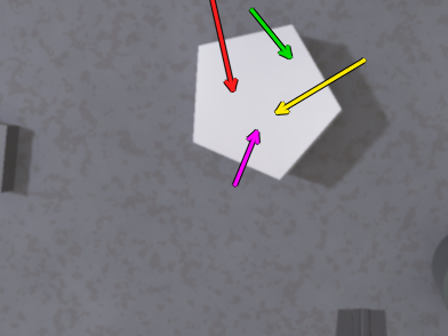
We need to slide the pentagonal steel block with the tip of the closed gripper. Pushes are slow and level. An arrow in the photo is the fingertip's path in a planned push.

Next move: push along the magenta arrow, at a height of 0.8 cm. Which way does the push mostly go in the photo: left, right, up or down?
up

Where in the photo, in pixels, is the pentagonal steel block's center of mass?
(266, 102)

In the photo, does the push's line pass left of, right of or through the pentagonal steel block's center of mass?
Through it

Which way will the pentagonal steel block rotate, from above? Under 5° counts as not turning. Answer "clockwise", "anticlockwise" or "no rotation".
no rotation
